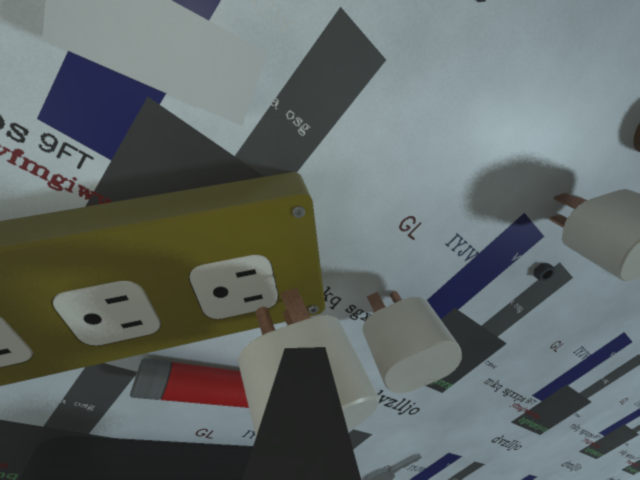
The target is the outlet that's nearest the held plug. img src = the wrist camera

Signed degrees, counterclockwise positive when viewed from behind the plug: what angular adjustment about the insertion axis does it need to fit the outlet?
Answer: +3
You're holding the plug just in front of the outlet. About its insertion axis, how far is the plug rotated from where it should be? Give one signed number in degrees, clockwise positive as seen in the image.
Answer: +3°
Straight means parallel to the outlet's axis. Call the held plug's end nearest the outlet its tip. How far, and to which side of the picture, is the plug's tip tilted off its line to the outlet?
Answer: 12° to the left
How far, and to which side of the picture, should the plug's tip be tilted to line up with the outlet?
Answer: 12° to the right
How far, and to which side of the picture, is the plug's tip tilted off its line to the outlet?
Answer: 12° to the left
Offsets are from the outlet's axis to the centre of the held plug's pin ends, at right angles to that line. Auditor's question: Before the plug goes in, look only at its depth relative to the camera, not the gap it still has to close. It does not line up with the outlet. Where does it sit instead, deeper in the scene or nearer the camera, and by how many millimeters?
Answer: Deeper in the scene, 3.4 mm
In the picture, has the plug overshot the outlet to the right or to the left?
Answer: It has overshot to the right.
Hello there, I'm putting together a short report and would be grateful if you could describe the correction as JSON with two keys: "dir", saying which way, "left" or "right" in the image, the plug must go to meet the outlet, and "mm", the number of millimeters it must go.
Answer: {"dir": "left", "mm": 14.6}
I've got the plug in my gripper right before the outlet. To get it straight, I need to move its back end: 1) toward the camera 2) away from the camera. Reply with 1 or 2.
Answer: 1
